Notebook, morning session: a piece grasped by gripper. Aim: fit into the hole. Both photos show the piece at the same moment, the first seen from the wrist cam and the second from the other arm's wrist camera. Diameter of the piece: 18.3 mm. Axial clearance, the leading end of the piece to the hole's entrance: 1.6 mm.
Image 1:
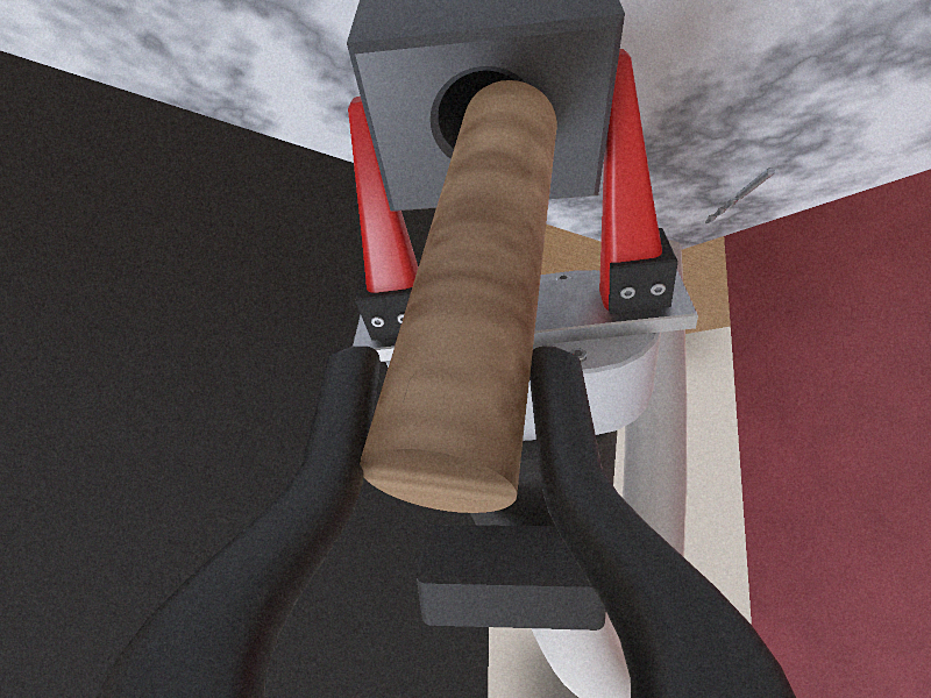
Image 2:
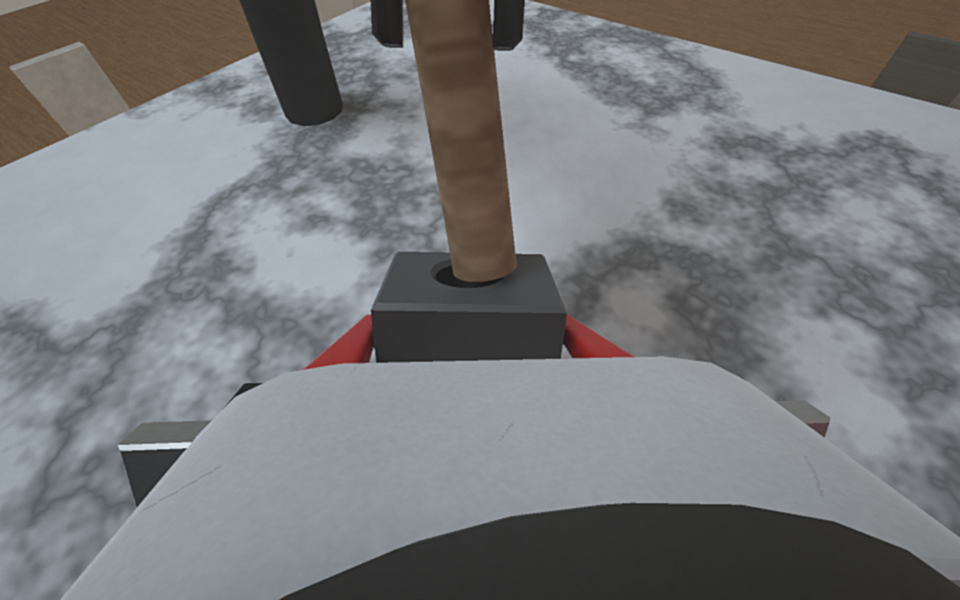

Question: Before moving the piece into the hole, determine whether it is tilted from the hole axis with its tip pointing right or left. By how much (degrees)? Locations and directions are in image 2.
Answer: Right, 9°

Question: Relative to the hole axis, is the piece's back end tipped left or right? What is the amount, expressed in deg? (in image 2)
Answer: Left, 9°

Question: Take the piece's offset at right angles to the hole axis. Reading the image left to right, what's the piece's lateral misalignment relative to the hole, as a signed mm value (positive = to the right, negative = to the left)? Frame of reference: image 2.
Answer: +4.9 mm

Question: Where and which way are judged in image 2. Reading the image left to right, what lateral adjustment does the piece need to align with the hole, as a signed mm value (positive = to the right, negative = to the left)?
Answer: -4.9 mm
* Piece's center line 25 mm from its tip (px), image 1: (492, 209)
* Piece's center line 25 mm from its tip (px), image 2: (472, 180)
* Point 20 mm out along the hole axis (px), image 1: (486, 184)
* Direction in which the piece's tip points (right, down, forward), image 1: [0.17, -0.80, 0.57]
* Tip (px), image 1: (509, 127)
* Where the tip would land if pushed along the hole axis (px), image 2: (484, 272)
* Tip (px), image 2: (484, 267)
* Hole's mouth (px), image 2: (467, 271)
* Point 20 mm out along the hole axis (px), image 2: (468, 203)
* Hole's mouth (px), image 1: (484, 122)
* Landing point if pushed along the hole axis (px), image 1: (509, 122)
